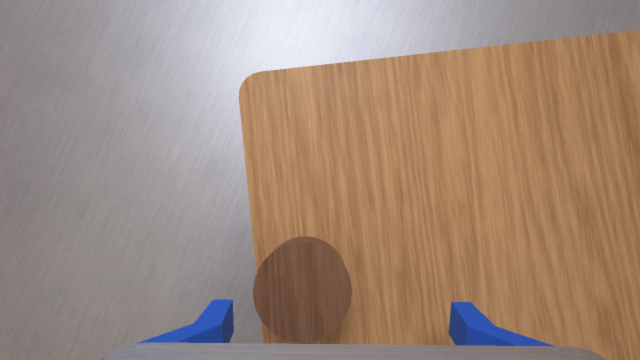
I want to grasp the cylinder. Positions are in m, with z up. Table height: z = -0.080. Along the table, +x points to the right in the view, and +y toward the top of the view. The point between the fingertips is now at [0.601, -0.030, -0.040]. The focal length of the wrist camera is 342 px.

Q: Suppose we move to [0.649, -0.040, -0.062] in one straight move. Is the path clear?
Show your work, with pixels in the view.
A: Path of the gripper's tip: [341, 317] to [441, 323]
Height above the table: 0.040 m to 0.018 m
After 0.027 m, a finger hits the cylinder at [293, 334].
Answer: No
